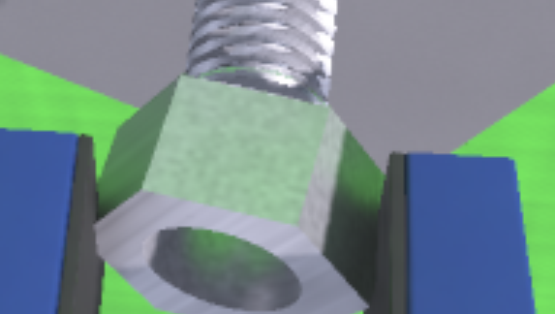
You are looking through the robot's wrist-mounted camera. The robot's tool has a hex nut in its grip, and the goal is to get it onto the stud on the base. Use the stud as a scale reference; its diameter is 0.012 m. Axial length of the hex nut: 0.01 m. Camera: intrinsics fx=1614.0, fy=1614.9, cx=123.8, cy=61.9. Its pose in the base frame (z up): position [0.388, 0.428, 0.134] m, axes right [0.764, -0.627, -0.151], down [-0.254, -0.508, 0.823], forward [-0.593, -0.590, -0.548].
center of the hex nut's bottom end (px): [255, 155]
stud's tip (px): [252, 114]
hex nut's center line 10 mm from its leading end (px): [221, 268]
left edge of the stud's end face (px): [180, 105]
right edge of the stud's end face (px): [324, 123]
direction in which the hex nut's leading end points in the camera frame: [0.29, -0.80, 0.52]
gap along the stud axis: 4.5 mm
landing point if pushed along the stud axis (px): [262, 107]
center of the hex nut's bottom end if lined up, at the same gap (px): [246, 162]
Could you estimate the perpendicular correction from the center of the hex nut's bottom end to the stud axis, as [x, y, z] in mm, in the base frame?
[-1.3, -0.6, 0.0]
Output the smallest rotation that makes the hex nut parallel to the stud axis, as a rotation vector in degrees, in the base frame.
[5, 7, 0]
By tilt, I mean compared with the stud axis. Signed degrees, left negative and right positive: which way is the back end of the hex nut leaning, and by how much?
-8°
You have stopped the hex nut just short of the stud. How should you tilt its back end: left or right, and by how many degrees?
Right, 8°
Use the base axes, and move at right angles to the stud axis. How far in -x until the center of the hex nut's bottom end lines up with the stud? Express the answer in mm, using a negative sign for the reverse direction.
1.3
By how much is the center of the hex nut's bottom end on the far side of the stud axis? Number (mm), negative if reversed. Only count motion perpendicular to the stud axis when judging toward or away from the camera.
-1.3
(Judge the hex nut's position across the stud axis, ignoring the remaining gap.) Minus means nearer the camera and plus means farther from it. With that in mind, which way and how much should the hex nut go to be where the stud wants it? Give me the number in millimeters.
+1.3 mm
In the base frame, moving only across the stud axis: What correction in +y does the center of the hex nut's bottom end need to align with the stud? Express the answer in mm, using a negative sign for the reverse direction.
-0.6
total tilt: 8°
